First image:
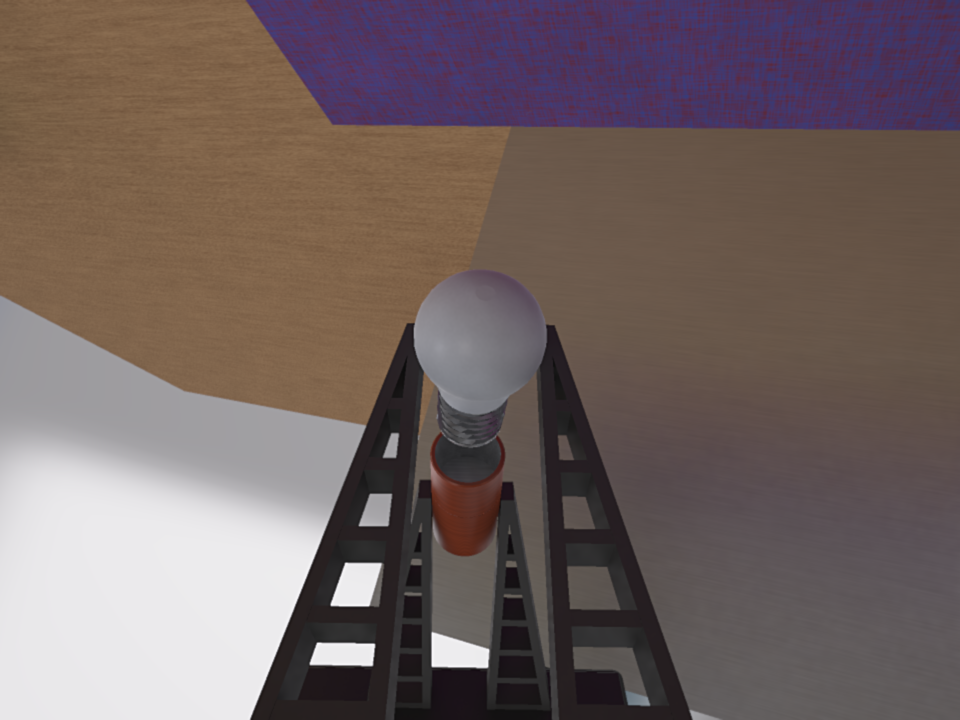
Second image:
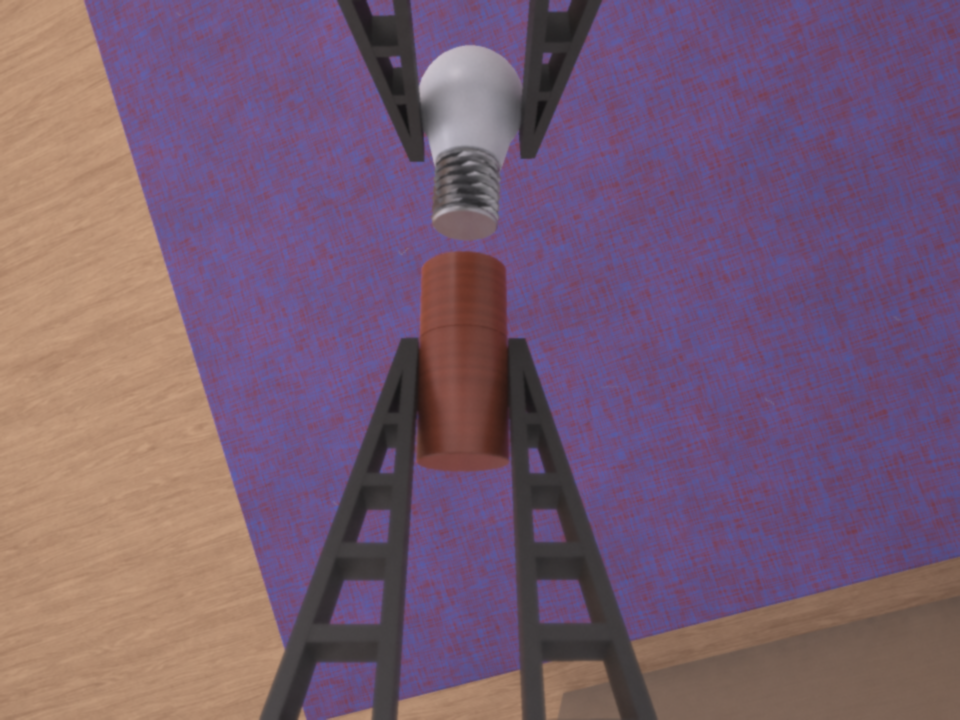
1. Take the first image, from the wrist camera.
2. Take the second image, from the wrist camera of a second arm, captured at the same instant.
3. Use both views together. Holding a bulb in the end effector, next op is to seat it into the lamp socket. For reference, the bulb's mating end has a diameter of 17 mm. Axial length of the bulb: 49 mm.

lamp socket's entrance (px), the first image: (467, 453)
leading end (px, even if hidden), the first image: (469, 419)
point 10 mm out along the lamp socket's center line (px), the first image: (468, 433)
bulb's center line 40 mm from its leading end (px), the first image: (482, 321)
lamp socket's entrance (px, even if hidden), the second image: (464, 270)
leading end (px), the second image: (464, 226)
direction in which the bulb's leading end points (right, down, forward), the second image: [-0.04, 0.96, -0.28]
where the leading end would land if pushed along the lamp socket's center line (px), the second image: (464, 274)
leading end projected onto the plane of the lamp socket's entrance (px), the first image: (468, 446)

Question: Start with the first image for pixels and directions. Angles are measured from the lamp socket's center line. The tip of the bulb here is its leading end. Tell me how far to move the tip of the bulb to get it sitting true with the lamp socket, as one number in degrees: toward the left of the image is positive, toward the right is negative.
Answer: -2°

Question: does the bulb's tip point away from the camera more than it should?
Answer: yes

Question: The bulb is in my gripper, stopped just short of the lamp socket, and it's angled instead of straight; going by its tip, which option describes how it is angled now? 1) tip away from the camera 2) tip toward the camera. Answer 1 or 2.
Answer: 1

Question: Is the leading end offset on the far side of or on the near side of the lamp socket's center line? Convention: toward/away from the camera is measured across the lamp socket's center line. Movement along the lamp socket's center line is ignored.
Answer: far side

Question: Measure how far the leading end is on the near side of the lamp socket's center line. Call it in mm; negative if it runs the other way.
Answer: -2.0

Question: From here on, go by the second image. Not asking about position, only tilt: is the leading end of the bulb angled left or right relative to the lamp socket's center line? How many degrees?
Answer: left, 2°

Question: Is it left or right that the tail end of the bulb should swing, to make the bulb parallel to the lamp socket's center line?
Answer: left
